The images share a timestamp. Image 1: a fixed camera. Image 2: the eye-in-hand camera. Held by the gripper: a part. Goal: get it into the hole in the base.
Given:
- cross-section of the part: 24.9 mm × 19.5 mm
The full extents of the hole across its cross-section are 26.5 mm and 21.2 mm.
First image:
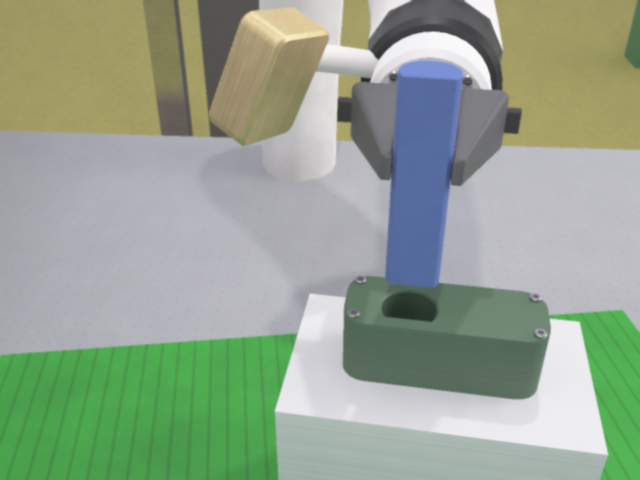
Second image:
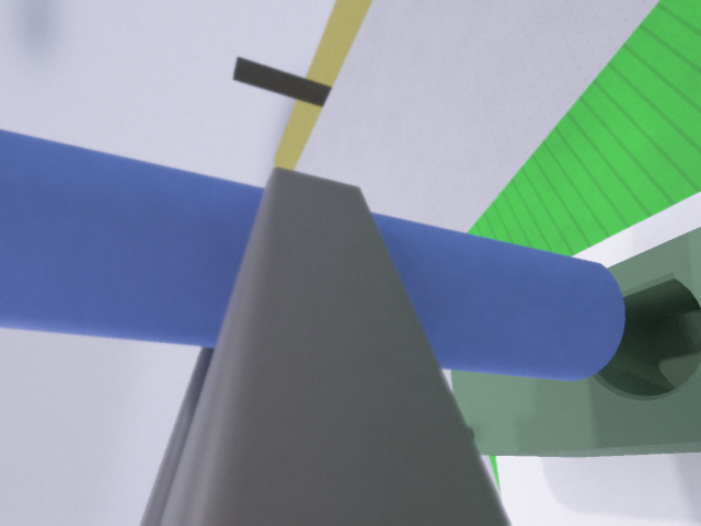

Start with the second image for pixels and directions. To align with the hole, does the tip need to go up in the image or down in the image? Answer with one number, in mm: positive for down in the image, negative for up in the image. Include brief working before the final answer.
Tip at [566, 316], hole at [633, 330]
Gap along the axis ≈ 18.6 mm
Pushed straight in, it lands at [632, 327]
Its miss has a component of 2.9 px up in the image
Scale that way ≈ 4.73 px/mm
Offset = 2.9 / 4.73 = 0.6 mm
=> 0.6
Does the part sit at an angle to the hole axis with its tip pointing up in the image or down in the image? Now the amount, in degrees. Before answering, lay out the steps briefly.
Tip at [566, 316]
50 mm back along its center line: [331, 278]
If it were straight, that would be at [331, 276]
The difference has a component of 1.8 px down in the image
At about 6.29 px/mm, that's 1.8 / 6.29 = 0.3 mm
Its rear end leans asin(0.3 / 50) = 0° that way
=> 0°
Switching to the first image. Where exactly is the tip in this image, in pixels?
[412, 277]
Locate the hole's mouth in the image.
[409, 307]
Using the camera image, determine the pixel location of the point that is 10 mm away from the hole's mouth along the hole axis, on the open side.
[410, 290]
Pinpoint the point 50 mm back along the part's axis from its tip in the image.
[420, 181]
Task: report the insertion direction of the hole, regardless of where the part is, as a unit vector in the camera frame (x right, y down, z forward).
[0.00, 0.84, 0.55]
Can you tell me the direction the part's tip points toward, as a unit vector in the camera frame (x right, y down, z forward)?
[0.00, 0.84, 0.54]
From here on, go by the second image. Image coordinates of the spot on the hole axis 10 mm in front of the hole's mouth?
[599, 324]
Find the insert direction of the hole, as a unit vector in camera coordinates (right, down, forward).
[0.92, 0.17, 0.34]
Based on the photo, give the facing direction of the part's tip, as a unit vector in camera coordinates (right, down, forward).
[0.92, 0.16, 0.35]
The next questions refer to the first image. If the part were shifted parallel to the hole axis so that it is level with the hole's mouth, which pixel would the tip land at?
[409, 308]
